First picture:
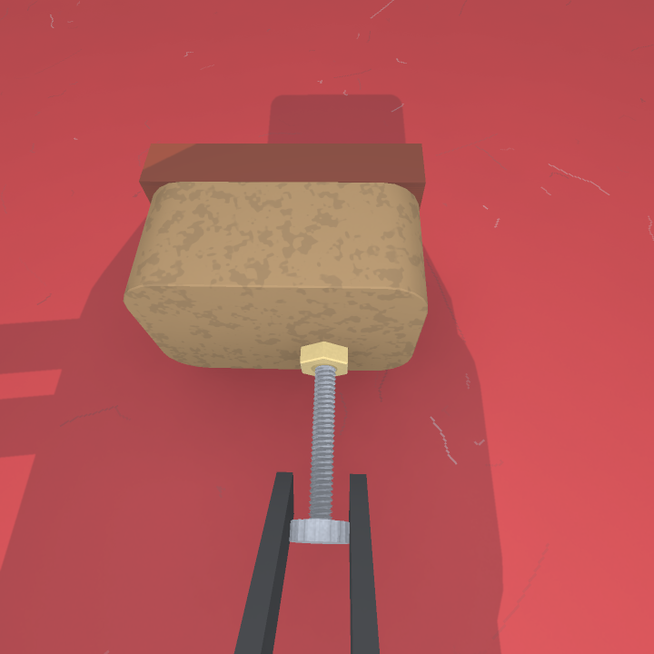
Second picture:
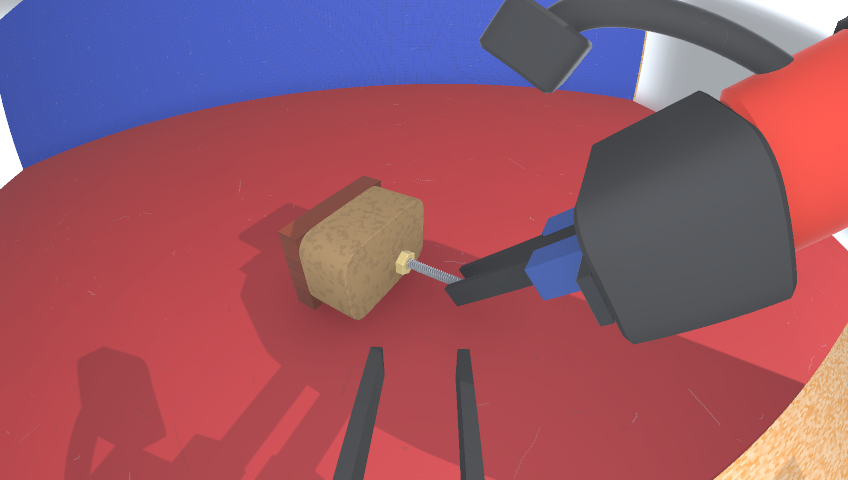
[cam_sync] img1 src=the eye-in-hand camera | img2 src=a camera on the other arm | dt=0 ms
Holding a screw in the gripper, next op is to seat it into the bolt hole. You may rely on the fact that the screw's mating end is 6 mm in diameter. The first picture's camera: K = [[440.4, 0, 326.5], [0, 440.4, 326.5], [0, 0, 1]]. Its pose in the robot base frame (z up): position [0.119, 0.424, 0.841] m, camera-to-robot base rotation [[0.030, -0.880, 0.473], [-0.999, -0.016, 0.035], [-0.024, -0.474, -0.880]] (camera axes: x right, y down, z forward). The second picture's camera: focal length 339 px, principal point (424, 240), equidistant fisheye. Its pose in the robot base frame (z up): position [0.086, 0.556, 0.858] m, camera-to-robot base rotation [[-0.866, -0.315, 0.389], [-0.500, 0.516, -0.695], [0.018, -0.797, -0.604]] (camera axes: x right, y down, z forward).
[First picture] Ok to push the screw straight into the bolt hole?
Yes. It's lined up and straight, so slide it straight in.
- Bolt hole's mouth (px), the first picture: (324, 369)
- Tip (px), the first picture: (325, 368)
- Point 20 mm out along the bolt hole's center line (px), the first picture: (321, 440)
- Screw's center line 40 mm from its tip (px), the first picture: (320, 525)
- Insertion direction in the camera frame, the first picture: [0.03, -0.88, 0.47]
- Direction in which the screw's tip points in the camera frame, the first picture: [0.03, -0.88, 0.47]
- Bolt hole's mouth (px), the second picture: (408, 264)
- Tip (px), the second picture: (409, 263)
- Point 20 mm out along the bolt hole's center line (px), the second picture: (438, 276)
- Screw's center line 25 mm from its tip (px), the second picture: (447, 278)
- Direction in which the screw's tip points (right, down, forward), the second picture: [-0.87, -0.32, 0.39]
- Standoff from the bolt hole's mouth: 0.2 mm
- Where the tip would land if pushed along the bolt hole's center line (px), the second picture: (409, 263)
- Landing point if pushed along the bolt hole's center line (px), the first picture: (325, 368)
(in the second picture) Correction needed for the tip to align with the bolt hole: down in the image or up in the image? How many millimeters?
Down, 0.6 mm
